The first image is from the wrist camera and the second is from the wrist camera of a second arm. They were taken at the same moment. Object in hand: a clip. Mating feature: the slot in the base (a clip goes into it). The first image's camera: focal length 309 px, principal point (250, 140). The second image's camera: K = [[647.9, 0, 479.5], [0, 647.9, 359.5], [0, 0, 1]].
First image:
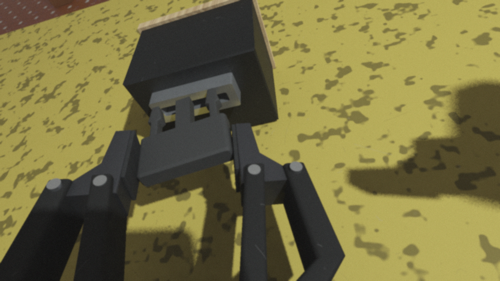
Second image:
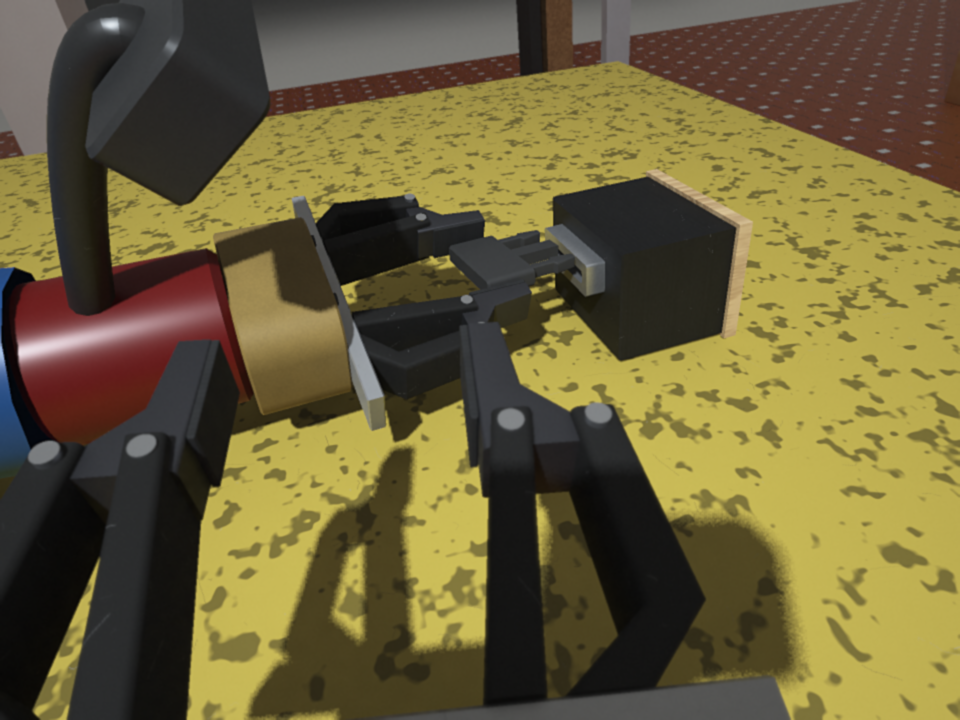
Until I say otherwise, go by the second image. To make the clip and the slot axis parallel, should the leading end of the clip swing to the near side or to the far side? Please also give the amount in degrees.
8.9° to the near side
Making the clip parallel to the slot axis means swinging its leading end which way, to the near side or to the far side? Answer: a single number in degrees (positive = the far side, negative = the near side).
-8.9
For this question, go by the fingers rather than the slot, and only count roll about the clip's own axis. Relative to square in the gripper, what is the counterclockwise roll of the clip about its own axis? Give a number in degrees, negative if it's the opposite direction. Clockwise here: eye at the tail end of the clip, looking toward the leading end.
+16.3
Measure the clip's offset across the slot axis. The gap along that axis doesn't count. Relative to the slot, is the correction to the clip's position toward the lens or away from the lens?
Away from the lens
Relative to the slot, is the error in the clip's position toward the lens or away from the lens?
Toward the lens
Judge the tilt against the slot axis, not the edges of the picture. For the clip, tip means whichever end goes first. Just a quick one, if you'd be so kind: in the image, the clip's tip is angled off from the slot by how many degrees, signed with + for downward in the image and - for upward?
-1.8°
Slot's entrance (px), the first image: (194, 104)
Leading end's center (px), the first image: (184, 102)
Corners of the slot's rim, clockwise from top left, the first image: (160, 108), (226, 92), (230, 100), (165, 116)
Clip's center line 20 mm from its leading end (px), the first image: (185, 129)
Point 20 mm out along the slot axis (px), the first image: (191, 134)
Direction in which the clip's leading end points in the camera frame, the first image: [-0.16, -0.70, 0.69]
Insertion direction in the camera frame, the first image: [-0.03, -0.77, 0.64]
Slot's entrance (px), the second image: (564, 260)
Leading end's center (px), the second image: (554, 247)
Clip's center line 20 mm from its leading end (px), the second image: (515, 258)
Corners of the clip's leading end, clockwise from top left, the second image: (536, 229), (574, 256), (574, 267), (536, 240)
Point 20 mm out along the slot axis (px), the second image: (523, 270)
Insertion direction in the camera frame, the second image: [0.95, -0.25, 0.20]
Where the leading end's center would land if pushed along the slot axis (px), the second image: (562, 246)
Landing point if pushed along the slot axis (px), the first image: (185, 97)
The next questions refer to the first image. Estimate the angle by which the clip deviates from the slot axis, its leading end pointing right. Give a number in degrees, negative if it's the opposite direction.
-6.1
